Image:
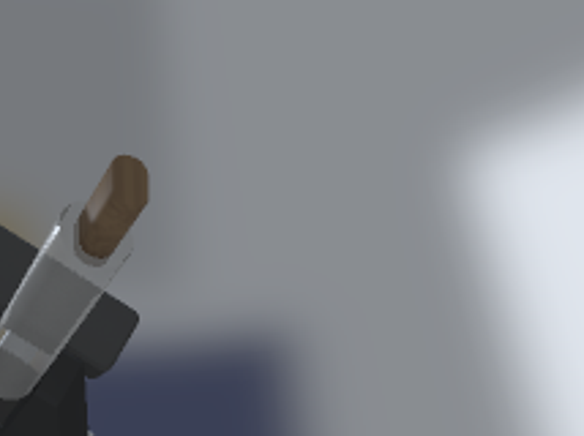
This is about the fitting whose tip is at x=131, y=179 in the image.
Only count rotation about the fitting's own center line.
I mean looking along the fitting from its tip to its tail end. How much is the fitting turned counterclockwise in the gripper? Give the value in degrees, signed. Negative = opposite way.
26

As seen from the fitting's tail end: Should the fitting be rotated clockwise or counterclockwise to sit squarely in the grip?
Counterclockwise

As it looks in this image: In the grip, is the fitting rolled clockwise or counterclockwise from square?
Counterclockwise

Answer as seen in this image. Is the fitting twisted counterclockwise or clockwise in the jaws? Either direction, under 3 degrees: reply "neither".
Counterclockwise
